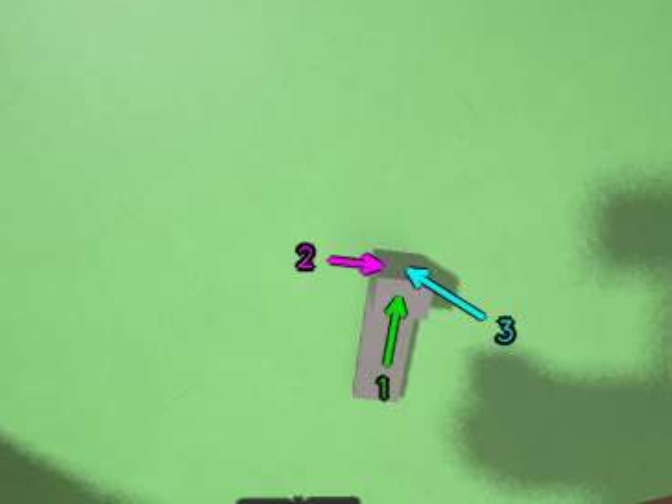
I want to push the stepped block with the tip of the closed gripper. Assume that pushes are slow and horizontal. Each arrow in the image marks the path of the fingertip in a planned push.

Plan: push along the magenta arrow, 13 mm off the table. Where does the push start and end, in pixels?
From (331, 260) to (379, 265)

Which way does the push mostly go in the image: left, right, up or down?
right

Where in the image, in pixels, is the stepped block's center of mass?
(391, 313)

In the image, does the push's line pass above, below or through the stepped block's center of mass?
Above it

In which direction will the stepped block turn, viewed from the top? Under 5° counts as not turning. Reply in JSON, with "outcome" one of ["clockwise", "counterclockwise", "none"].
{"outcome": "clockwise"}
